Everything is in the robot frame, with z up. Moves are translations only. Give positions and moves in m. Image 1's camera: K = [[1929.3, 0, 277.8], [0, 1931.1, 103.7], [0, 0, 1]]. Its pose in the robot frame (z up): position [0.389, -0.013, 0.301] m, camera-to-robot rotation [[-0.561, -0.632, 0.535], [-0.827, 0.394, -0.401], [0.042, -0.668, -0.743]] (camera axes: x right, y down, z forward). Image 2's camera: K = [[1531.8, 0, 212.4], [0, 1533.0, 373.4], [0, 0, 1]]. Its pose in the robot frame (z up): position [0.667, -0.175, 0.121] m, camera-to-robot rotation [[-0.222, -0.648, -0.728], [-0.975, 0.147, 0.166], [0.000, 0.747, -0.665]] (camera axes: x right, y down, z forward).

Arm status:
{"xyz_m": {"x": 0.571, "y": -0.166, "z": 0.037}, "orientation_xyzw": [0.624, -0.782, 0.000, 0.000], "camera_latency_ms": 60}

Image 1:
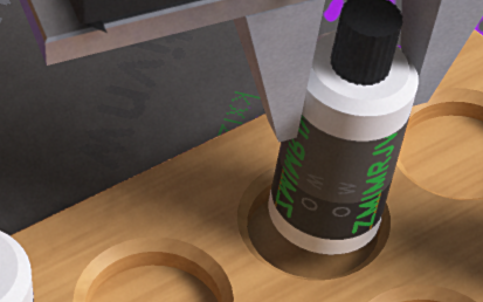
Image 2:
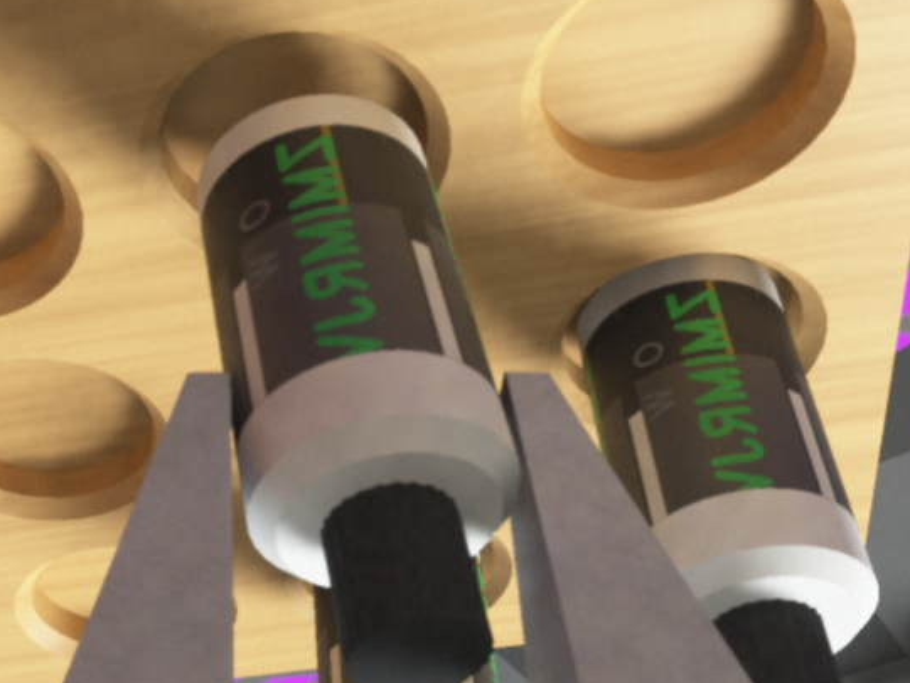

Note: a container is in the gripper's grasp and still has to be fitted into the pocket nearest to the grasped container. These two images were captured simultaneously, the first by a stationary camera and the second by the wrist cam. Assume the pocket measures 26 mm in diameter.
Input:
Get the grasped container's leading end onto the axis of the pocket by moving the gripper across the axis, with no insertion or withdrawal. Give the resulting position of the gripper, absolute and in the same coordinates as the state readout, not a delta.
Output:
{"x": 0.572, "y": -0.165, "z": 0.037}
